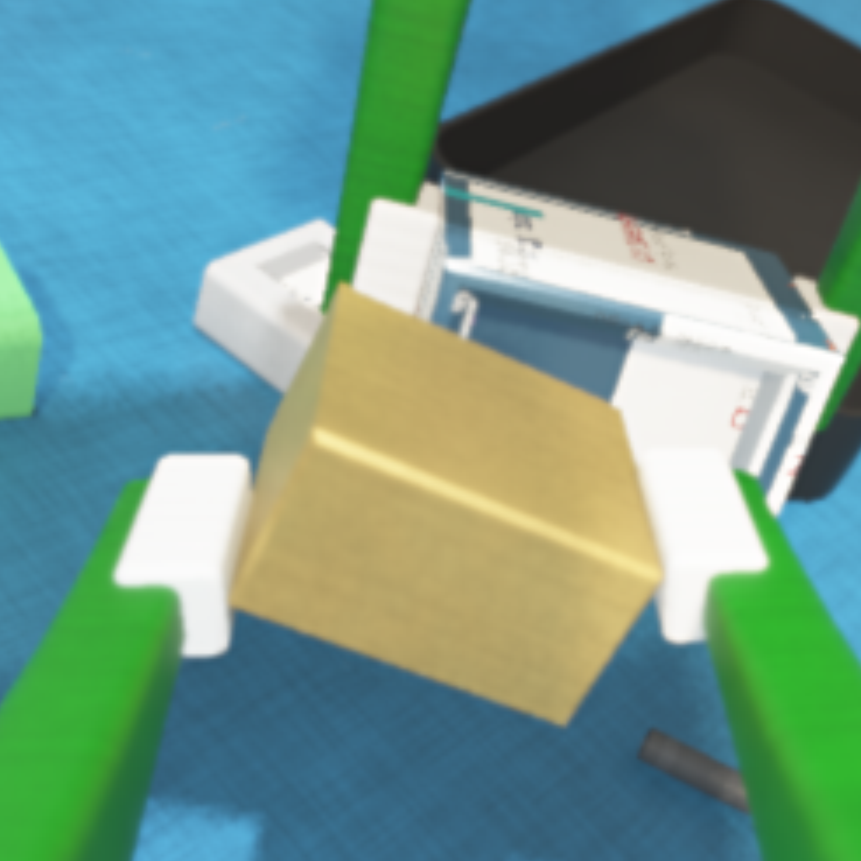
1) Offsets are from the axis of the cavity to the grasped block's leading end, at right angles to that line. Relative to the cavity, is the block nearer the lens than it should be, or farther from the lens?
Nearer

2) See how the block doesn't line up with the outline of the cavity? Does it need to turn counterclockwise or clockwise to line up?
counterclockwise

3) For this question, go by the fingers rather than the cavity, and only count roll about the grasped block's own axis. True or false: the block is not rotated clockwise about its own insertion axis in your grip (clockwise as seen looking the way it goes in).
False

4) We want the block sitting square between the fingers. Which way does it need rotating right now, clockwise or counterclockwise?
It needs rotating counterclockwise, by 27°.

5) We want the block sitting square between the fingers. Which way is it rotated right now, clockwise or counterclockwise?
Right now it's rotated clockwise, by 27°.

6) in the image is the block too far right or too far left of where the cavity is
too far left
